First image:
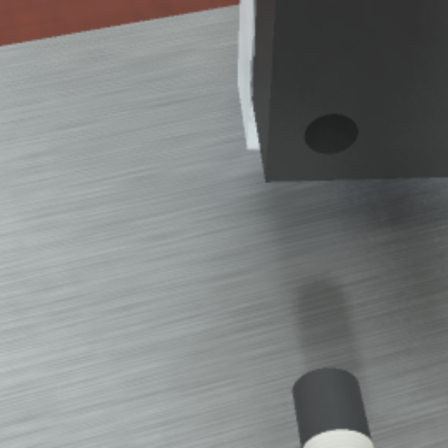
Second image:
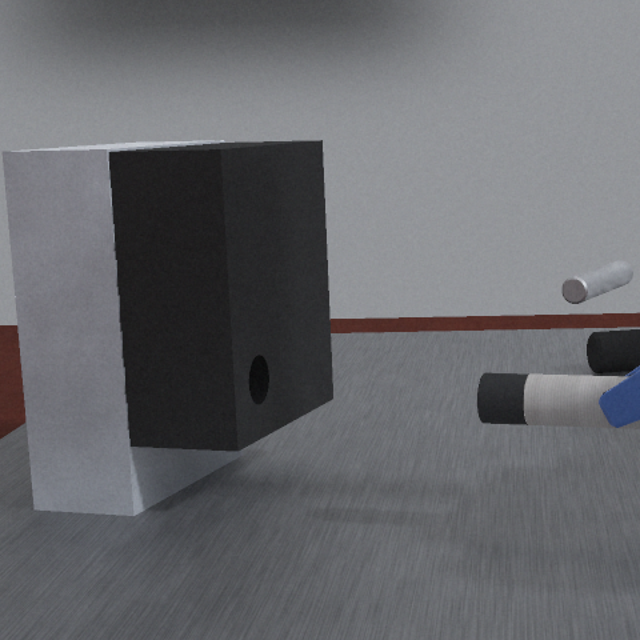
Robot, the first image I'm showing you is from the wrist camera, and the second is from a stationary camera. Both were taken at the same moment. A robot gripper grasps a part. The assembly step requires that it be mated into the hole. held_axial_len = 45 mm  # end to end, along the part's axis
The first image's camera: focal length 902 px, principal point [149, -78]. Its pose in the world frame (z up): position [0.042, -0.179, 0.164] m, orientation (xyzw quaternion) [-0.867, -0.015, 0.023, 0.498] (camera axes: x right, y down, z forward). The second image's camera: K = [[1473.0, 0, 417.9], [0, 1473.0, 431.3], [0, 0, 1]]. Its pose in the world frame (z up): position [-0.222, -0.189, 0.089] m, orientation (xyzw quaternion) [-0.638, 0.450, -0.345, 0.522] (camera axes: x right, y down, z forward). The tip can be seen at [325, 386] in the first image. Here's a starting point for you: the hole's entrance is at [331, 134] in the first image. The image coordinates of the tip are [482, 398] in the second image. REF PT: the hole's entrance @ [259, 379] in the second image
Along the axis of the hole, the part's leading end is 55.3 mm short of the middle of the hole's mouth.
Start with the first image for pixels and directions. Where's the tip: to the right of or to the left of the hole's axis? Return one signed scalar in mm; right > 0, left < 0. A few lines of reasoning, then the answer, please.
Tip at [325, 386], hole at [331, 134]
Gap along the axis ≈ 55.3 mm
Pushed straight in, it lands at [277, 136]
Its miss has a component of 52.9 px left
Scale that way ≈ 4.8 px/mm
Offset = 52.9 / 4.8 = 11.0 mm
So: -11.0

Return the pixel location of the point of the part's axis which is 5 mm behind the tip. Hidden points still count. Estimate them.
[331, 417]

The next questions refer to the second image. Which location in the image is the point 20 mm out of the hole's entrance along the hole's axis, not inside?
[342, 382]

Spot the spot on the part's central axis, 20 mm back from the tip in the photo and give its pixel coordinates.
[577, 401]

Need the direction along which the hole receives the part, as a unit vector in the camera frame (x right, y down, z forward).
[-0.95, -0.04, 0.30]

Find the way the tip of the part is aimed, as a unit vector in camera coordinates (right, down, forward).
[-0.95, -0.04, 0.30]

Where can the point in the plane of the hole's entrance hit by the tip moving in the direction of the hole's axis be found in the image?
[238, 390]
